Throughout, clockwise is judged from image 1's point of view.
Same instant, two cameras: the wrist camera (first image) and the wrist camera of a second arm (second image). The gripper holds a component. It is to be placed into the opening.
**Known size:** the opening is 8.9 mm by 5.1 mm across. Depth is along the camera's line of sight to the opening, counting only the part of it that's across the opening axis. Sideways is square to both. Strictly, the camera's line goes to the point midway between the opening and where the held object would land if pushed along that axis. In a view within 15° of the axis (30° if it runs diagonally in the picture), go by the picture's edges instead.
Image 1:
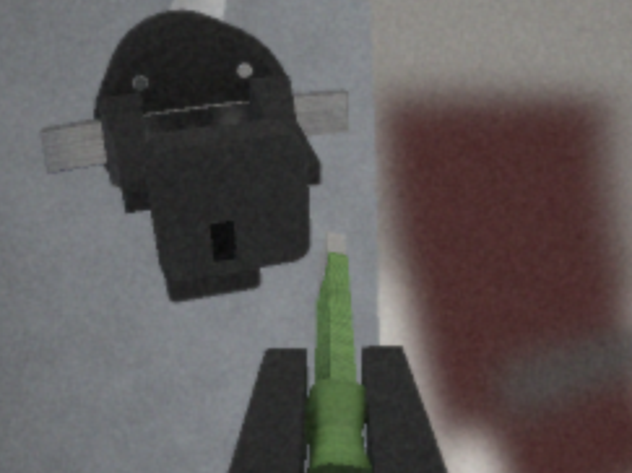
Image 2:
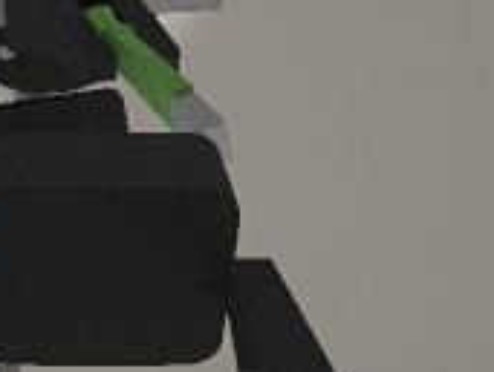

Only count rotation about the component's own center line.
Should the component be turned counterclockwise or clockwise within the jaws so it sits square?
counterclockwise
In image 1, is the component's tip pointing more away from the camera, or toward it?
away
